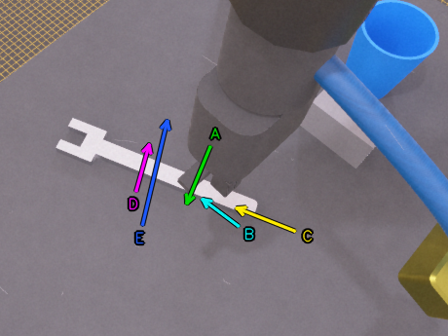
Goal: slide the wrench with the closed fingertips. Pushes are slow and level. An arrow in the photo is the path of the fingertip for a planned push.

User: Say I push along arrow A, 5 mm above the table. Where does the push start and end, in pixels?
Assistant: From (210, 146) to (187, 203)

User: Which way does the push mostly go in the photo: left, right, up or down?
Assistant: down

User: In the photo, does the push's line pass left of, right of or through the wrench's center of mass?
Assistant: Right of it

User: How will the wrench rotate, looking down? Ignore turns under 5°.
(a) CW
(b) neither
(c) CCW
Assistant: a
